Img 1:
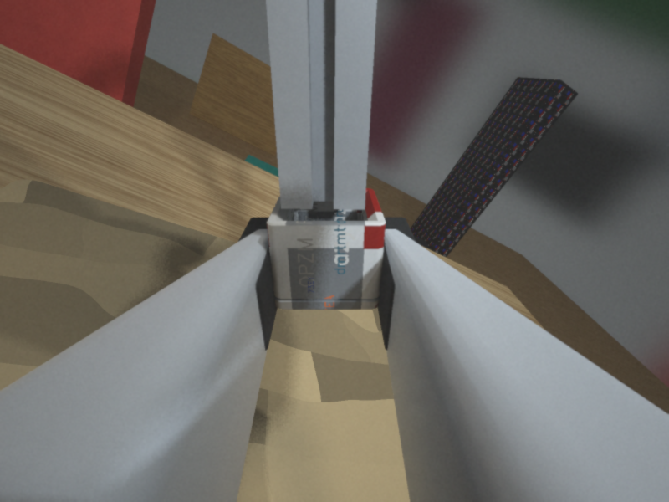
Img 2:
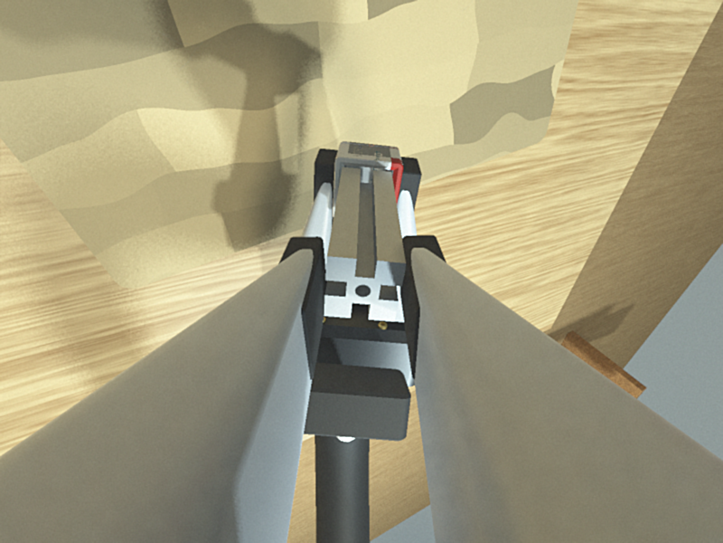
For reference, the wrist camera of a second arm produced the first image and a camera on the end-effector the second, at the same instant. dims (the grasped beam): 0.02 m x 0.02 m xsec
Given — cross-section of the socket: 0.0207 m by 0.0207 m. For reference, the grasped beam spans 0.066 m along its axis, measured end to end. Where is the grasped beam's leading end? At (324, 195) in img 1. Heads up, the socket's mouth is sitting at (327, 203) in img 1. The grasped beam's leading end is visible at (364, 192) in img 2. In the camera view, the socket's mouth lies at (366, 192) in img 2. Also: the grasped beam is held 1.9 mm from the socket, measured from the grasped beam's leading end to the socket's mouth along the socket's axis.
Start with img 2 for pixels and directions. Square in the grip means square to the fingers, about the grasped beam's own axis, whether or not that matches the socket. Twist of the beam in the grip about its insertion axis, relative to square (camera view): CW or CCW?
CW
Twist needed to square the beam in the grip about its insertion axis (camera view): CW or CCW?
CCW
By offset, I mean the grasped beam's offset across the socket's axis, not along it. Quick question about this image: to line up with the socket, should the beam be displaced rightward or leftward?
It should be displaced rightward.
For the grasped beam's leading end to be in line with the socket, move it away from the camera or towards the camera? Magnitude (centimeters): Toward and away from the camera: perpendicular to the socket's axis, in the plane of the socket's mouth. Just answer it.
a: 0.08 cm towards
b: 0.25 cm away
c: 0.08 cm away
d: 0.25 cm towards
c
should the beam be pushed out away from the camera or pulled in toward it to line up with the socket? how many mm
pushed out away from the camera, 0.8 mm
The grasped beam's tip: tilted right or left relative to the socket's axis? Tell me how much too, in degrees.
1° left
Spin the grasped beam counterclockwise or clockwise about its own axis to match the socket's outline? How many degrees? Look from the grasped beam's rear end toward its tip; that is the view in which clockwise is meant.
0°
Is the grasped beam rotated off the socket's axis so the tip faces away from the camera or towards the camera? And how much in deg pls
0°
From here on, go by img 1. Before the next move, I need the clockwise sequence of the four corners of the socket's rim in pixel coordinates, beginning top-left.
(293, 191), (362, 191), (369, 218), (283, 218)
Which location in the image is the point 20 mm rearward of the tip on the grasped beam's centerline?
(323, 114)
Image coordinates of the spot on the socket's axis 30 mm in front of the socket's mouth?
(325, 75)
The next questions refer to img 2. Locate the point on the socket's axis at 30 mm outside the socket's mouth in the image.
(365, 225)
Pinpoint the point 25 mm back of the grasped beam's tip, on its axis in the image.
(364, 219)
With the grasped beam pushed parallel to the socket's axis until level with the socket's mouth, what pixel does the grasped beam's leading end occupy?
(364, 191)
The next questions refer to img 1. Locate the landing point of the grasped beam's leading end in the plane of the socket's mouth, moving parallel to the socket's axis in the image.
(324, 202)
